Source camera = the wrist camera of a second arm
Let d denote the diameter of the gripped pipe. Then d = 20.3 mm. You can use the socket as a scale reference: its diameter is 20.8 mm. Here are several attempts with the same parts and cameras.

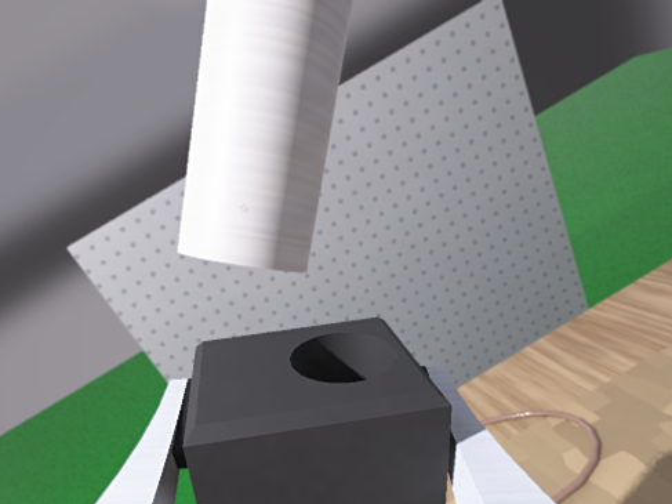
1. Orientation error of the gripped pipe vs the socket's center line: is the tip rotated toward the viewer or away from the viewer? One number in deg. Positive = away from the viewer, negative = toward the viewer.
-14
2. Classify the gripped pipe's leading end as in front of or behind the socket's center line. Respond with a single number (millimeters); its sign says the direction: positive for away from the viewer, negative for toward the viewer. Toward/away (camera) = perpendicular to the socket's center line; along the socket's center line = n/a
-10
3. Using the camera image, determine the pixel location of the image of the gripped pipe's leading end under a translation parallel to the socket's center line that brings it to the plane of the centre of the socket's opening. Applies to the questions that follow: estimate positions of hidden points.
(261, 389)
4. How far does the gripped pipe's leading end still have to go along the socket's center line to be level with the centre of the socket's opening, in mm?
24 mm

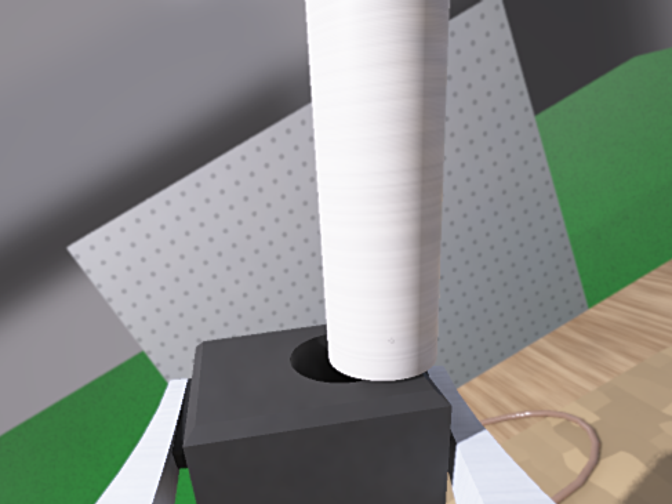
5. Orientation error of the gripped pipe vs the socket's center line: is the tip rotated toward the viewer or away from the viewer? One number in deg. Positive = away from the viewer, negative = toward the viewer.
-2
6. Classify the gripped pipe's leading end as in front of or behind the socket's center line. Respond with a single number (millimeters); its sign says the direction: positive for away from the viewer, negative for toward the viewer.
-1
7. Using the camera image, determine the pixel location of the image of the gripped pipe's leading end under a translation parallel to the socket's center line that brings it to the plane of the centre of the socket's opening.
(381, 356)
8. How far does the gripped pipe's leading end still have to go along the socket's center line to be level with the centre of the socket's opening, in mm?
0 mm

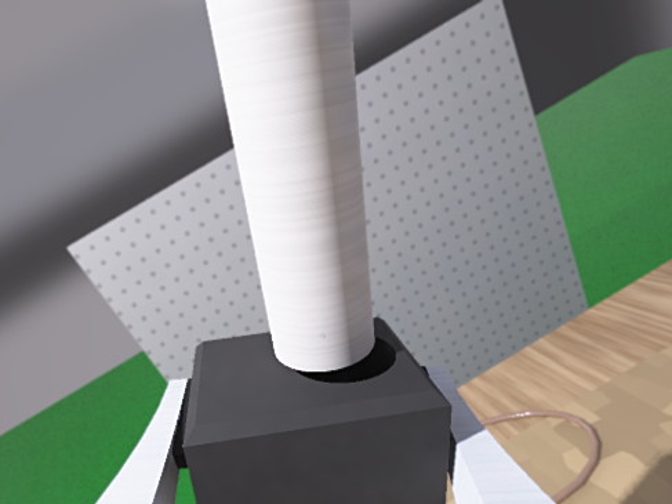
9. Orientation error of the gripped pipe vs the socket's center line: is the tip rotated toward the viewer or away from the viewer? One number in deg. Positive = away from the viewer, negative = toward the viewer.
4
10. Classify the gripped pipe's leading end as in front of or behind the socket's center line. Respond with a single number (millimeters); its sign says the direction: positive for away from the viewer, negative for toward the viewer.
3
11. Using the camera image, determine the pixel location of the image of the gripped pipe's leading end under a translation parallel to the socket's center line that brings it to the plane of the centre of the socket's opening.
(324, 348)
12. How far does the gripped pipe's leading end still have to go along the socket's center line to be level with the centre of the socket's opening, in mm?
1 mm

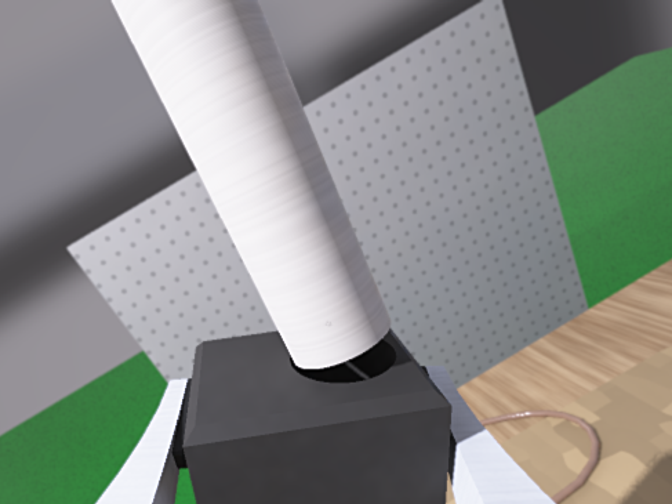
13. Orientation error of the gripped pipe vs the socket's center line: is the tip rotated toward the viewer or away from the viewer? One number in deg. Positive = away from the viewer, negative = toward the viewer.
-3
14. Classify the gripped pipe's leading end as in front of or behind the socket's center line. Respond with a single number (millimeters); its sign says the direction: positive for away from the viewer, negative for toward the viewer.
0
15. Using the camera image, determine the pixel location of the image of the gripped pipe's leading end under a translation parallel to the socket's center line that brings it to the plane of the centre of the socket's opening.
(342, 355)
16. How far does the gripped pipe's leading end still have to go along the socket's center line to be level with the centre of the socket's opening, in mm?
4 mm

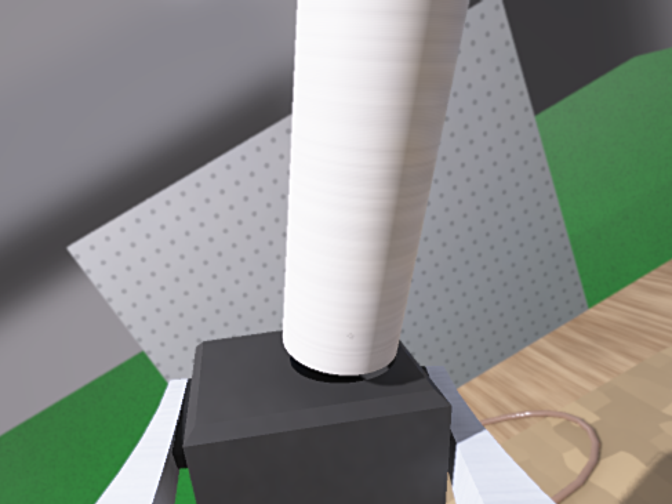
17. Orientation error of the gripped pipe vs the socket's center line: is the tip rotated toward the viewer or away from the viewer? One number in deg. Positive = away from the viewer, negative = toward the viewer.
7
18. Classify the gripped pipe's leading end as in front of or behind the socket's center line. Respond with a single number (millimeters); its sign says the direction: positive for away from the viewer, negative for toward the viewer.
-7
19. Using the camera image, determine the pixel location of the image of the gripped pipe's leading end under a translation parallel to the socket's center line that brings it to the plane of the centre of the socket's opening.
(341, 372)
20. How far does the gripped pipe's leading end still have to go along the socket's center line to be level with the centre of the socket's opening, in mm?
7 mm

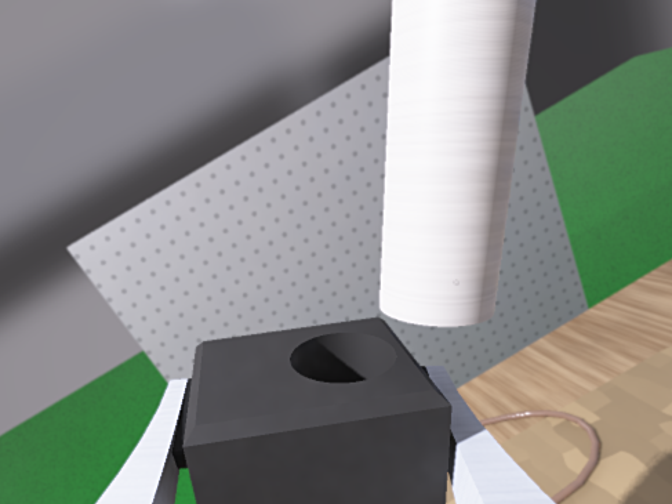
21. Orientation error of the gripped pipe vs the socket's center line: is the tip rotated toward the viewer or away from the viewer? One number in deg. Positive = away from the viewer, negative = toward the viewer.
-5
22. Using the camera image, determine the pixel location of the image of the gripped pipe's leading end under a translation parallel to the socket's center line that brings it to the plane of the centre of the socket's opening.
(433, 349)
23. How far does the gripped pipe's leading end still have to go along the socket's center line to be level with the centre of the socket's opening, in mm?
9 mm
